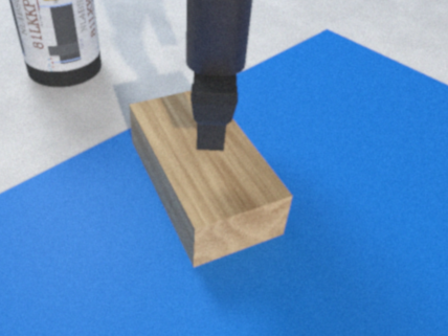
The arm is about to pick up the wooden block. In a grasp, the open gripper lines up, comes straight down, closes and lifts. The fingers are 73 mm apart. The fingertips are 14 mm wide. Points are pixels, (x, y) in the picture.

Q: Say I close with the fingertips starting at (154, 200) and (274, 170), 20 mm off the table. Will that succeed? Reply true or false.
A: true
